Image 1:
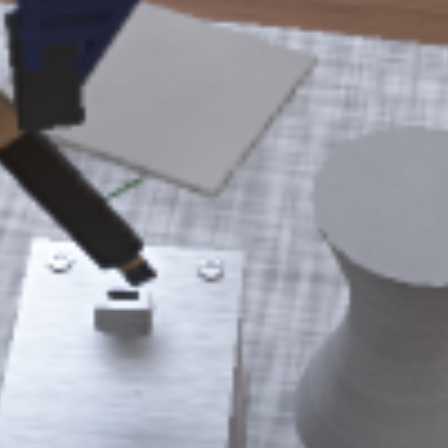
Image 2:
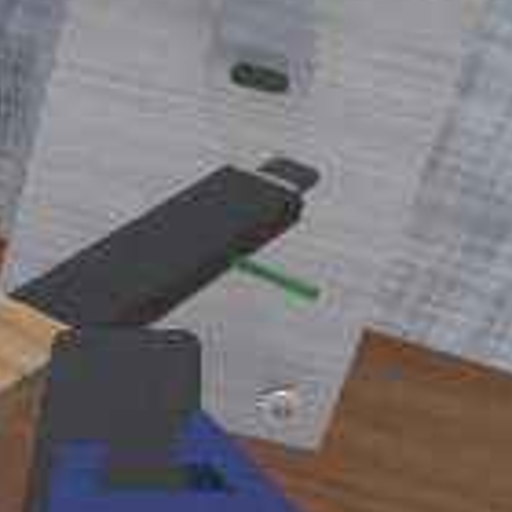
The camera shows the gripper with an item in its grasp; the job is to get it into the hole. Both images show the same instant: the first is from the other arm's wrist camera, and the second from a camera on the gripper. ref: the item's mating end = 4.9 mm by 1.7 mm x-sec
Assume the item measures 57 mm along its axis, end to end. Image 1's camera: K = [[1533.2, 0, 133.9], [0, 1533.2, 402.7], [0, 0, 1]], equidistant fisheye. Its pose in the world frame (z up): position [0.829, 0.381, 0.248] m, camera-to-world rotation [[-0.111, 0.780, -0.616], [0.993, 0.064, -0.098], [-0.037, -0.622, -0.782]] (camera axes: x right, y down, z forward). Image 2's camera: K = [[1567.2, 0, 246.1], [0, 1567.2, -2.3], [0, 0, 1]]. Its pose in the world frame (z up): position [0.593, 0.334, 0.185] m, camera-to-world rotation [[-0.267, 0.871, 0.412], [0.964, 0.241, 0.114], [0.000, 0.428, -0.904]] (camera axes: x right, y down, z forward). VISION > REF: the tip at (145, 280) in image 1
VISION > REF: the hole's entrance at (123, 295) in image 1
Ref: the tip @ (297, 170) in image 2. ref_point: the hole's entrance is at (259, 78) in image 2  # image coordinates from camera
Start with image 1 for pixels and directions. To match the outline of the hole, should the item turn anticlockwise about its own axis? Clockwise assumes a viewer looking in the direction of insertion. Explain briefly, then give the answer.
Across its tip, its midline runs from (132, 286) to (157, 273)
Matched to the hole, that would run from (132, 284) to (157, 275)
So it's rolled about 10° anticlockwise
Final answer: No

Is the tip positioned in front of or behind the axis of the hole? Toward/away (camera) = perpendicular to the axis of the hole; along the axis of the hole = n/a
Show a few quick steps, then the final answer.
Image 1: tip at (145, 280), hole at (123, 295)
Image 2: tip at (297, 170), hole at (259, 78)
Let g be the gap along the axis, d the offset away from image 1's camera, and s the offset to the right in image 1
s ≈ 3.8 mm
In image 1 it looks 2.2 mm out along the axis: 0.68 g + 0.74 d - 0.01 s = 2.2
In image 2 it looks 8.1 mm out along the axis: 0.47 g - 0.87 d + 0.12 s = 8.1
Solving: g = 8.1 mm, d = -4.4 mm
Final answer: In front

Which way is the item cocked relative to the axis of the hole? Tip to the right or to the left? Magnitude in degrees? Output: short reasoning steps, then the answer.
Tip at (145, 280)
30 mm back along its center line: (32, 159)
If it were straight, that would be at (138, 140)
The difference has a component of 108.2 px to the left
At about 6.73 px/mm, that's 108.2 / 6.73 = 16.1 mm
Its rear end leans asin(16.1 / 30) = 32° that way, so its tip points to the right
Final answer: 32 degrees right

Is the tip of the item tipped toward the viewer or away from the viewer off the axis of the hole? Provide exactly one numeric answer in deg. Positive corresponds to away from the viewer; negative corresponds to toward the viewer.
-6

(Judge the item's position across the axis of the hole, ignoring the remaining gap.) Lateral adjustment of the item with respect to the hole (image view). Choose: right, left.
Left

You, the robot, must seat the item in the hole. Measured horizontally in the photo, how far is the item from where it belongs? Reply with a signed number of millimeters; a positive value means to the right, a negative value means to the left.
+3.8 mm

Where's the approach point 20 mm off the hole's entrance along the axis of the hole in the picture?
(117, 209)

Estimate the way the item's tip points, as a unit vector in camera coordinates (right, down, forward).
[0.57, 0.56, 0.60]

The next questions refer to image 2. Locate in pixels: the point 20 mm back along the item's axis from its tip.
(168, 252)

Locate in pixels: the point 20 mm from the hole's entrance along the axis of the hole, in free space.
(261, 198)

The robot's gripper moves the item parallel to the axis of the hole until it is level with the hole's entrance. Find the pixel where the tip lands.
(294, 124)

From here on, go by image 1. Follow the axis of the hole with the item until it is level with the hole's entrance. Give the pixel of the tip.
(146, 313)

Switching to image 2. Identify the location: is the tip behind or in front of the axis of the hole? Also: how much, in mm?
4.9 mm behind
